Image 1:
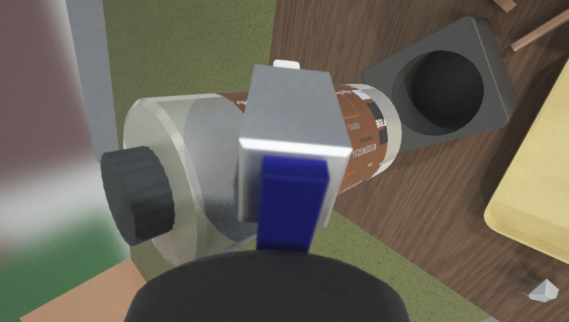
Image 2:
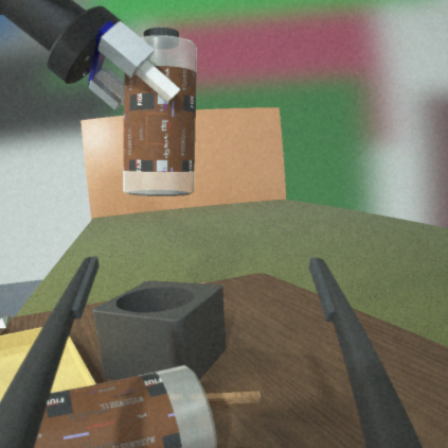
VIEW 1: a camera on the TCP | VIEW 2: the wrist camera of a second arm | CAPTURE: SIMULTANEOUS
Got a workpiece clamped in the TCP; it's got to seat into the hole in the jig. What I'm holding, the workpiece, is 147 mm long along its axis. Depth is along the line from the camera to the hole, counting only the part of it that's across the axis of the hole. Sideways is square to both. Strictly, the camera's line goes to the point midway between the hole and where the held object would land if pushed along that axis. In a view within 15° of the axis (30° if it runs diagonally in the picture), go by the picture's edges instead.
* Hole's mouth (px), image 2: (154, 298)
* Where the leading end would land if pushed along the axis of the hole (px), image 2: (168, 291)
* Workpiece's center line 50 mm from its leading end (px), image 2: (159, 136)
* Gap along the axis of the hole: 91 mm
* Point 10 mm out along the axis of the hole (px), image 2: (153, 287)
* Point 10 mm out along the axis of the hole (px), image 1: (429, 97)
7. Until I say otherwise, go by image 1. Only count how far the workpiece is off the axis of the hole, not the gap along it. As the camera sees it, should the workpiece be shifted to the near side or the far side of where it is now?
the near side
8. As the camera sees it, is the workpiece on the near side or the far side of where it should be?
the far side
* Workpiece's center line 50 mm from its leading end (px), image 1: (308, 145)
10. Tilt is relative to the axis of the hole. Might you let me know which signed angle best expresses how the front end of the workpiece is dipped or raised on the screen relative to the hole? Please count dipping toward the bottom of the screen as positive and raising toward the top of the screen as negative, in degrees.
+7.0°
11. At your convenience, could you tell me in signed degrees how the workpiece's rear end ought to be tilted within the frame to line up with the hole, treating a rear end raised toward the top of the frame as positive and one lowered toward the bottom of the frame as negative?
-7.0°
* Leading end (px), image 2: (158, 192)
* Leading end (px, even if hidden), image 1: (356, 131)
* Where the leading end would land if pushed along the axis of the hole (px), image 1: (406, 104)
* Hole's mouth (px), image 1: (433, 95)
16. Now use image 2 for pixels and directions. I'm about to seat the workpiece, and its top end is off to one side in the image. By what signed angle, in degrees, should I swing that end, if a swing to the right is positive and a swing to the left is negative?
-6.1°
